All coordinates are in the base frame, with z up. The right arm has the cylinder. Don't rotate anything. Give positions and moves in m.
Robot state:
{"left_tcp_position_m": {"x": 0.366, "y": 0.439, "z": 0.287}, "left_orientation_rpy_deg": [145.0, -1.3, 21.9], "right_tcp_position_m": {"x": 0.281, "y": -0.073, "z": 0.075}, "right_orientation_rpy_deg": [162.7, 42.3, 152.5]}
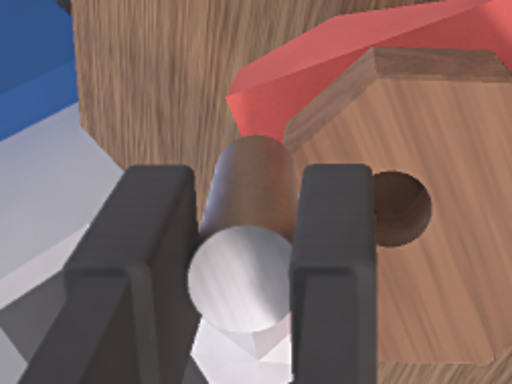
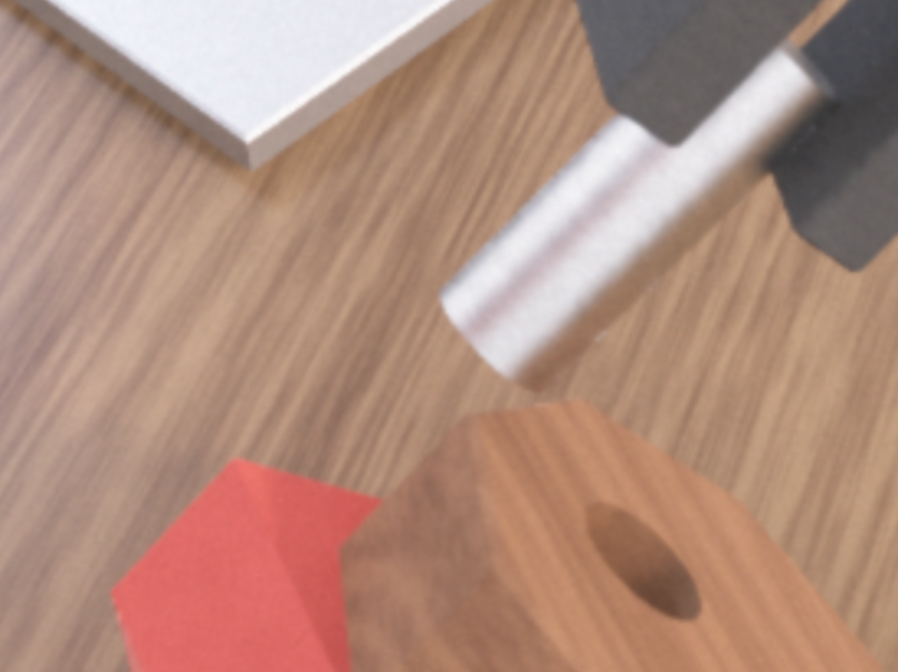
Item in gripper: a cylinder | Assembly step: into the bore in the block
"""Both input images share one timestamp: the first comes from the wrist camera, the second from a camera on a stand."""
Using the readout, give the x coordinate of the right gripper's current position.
0.281 m
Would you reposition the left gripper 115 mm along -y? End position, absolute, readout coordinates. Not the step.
{"x": 0.366, "y": 0.324, "z": 0.287}
